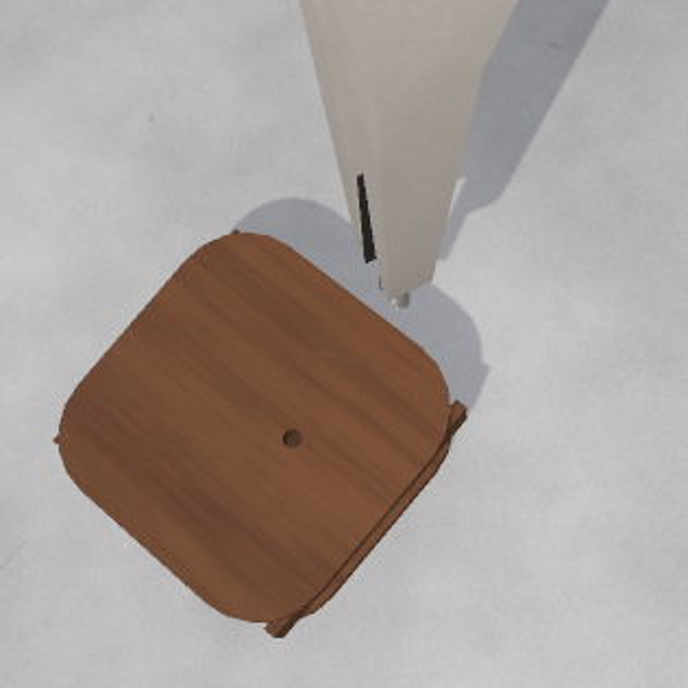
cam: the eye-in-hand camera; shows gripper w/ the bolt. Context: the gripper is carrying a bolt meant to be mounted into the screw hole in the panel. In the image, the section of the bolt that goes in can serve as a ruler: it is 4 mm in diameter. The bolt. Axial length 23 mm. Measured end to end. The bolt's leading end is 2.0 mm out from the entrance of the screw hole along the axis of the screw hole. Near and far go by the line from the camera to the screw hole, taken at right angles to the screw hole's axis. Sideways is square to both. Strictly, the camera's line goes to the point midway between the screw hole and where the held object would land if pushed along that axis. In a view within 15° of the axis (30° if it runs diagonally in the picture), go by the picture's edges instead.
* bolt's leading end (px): (400, 301)
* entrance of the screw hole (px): (292, 438)
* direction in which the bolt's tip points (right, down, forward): [0.03, 0.26, 0.96]
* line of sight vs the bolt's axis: 29.9°
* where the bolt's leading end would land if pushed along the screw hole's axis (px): (401, 304)
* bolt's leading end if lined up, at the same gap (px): (290, 436)

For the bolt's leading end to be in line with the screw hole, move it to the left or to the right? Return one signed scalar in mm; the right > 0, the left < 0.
-34.7

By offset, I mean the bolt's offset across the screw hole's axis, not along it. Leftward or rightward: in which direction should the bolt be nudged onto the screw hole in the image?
Leftward

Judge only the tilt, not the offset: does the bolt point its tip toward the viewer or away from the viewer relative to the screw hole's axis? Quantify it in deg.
Unclear from this view: somewhere between 37.0° toward and 24.0° away. I'd look again from closer, or from another side.

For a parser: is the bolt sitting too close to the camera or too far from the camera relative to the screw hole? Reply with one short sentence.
It is too far from the camera.

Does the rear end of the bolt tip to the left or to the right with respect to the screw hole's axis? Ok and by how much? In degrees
Hard to tell from this view: probably between 24.0° left and 35.0° right. A closer look or another angle would help.
